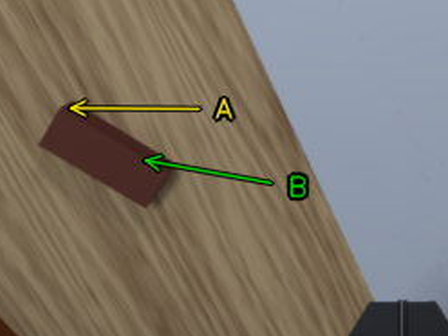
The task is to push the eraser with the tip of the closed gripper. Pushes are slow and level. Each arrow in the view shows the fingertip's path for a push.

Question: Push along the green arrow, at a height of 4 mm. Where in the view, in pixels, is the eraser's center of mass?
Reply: (109, 155)

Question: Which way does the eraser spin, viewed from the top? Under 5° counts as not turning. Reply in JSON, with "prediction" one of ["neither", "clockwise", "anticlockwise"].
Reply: {"prediction": "neither"}
